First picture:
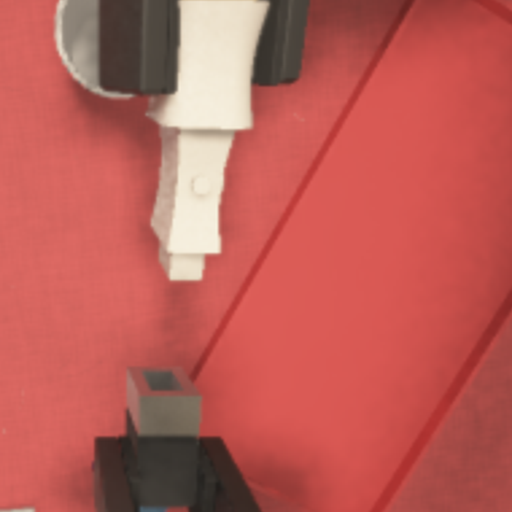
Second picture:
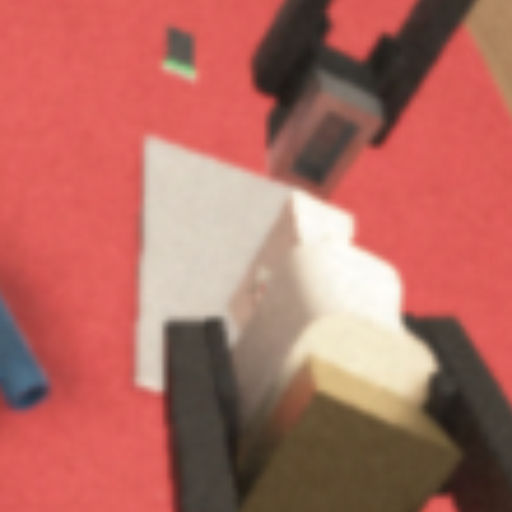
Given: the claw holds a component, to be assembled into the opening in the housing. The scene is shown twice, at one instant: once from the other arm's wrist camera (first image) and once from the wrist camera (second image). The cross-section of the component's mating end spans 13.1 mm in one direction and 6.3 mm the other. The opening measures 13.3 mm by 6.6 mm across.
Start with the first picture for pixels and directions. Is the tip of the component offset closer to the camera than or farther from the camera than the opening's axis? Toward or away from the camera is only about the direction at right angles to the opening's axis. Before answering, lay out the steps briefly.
The first picture: tip at [178, 270], opening at [161, 380]
The second picture: tip at [282, 245], opening at [324, 149]
Let g be the gap along the axis, d the offset away from the first picture's camera, and s the offset to the right in the first picture
s ≈ 2.4 mm
In the first picture it looks 23.0 mm out along the axis: 0.95 g + 0.31 d = 23.0
In the second picture it looks -8.1 mm across the axis (right is positive): -0.74 d - 0.67 s = -8.1
Solving: g = 21.3 mm, d = 8.8 mm
Answer: Farther
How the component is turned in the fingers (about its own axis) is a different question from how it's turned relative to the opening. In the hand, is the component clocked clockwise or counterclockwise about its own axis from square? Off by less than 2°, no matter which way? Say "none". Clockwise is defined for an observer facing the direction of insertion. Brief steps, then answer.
Across its tip, its midline runs from [164, 269] to [193, 270]
Square in the fingers, that would run from [167, 271] to [190, 268]
So it's rolled about 27° clockwise
Answer: Clockwise
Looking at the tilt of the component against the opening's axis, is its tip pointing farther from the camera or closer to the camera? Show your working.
If it were straight, the component would be seen about 82° from end-on
It's seen about 72° from end-on
Its rear end leans 82 - 72 = 10° closer to the camera, so its tip points farther from the camera
Answer: Farther
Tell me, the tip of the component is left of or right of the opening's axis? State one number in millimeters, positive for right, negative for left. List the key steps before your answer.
Tip at [178, 270], opening at [161, 380]
Gap along the axis ≈ 21.3 mm
Pushed straight in, it lands at [174, 368]
Its miss has a component of 11.9 px right
Scale that way ≈ 4.88 px/mm
Offset = 11.9 / 4.88 = 2.4 mm
Answer: 2.4
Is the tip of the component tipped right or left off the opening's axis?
Left
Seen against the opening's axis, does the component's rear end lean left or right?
Right
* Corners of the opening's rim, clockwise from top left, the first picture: [140, 370], [171, 370], [185, 391], [150, 391]
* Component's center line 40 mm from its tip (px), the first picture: [201, 61]
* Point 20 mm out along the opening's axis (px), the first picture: [166, 282]
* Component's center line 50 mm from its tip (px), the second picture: [326, 432]
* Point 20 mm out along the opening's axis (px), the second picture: [332, 212]
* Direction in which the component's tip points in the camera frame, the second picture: [0.04, -0.33, 0.94]
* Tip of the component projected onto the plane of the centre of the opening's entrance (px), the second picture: [279, 175]
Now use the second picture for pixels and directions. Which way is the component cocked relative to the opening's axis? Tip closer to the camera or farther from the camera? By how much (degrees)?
Farther, 9°
